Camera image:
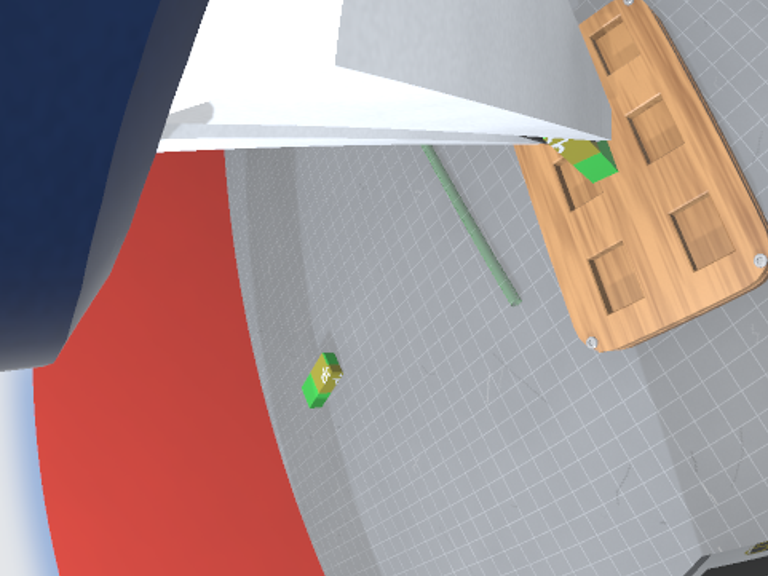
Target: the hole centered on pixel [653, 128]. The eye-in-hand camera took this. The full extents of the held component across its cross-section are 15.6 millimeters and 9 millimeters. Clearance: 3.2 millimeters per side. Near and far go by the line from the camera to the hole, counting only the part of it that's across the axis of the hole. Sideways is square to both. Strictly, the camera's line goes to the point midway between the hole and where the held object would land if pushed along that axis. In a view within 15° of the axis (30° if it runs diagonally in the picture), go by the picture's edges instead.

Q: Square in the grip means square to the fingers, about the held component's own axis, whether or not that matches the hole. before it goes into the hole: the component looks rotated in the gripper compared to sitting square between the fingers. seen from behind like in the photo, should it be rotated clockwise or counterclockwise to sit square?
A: clockwise
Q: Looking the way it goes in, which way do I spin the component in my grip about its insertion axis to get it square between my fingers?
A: Clockwise
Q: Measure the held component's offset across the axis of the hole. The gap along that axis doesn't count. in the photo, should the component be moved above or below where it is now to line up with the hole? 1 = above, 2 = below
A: 1
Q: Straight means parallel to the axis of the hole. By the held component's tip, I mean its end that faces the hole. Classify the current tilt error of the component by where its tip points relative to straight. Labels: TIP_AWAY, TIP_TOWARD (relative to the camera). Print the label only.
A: TIP_AWAY
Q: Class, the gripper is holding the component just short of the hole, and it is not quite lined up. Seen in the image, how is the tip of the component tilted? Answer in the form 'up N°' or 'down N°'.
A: down 10°
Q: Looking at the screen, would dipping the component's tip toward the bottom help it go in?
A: No
